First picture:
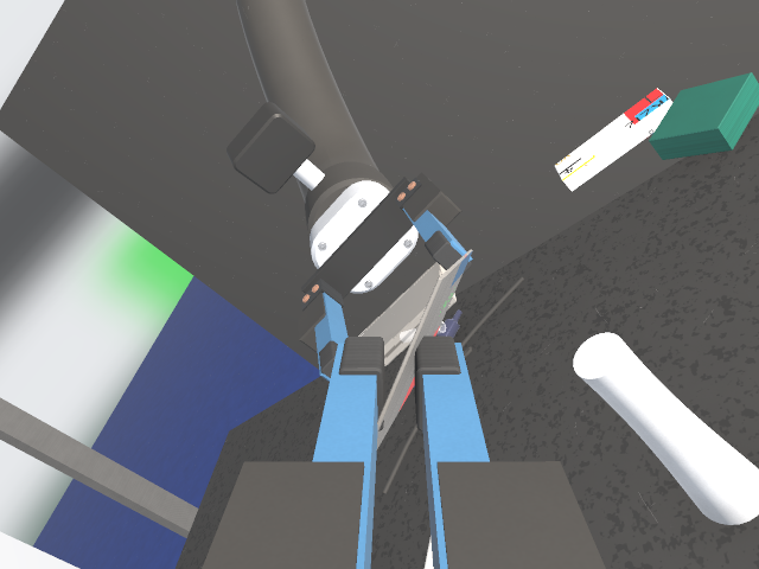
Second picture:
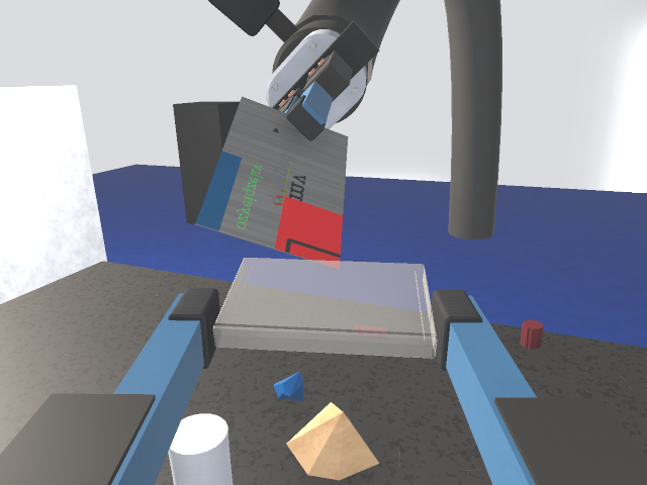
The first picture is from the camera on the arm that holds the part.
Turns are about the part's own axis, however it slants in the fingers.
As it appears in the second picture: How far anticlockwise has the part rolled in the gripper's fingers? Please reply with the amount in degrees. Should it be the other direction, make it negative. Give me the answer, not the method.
23
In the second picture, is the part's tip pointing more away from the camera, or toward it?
toward
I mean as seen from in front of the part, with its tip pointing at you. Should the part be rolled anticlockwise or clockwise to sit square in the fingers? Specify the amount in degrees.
23° clockwise
